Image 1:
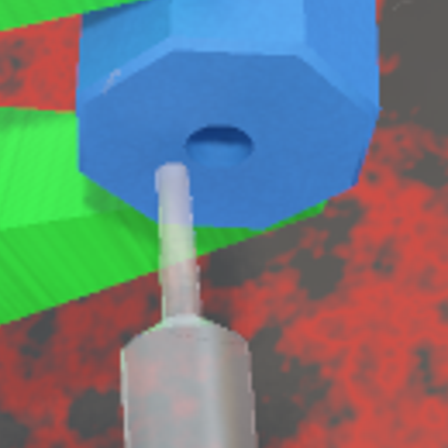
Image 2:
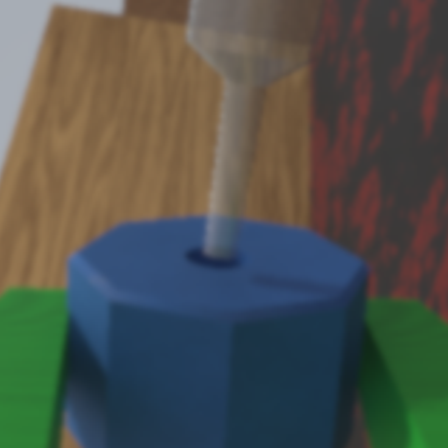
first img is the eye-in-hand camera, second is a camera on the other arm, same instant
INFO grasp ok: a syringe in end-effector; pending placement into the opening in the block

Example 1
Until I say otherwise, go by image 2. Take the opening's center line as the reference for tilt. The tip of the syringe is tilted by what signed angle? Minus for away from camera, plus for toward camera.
+4°
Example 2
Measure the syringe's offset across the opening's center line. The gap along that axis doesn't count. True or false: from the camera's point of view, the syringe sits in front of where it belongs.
True
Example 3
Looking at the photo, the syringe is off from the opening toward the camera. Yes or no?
Yes
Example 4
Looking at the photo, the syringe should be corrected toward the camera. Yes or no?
No
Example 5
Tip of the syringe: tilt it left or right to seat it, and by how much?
Right by 5°
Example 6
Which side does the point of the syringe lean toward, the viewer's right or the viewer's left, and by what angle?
The viewer's left, 5°
